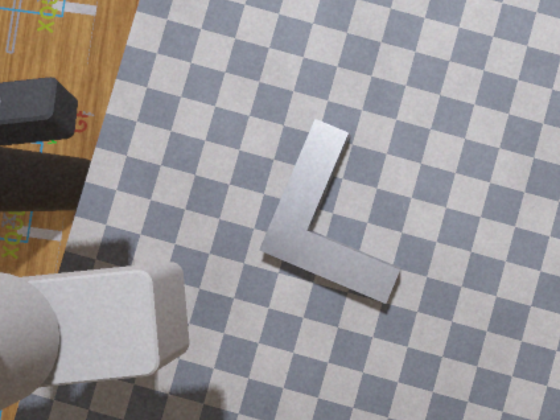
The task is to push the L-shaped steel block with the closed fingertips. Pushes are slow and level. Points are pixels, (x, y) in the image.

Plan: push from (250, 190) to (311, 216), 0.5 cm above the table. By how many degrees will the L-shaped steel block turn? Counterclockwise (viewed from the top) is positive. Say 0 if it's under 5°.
0

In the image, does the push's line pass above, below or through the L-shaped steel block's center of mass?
Through it

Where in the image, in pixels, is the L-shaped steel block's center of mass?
(322, 222)

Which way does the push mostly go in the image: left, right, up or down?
right
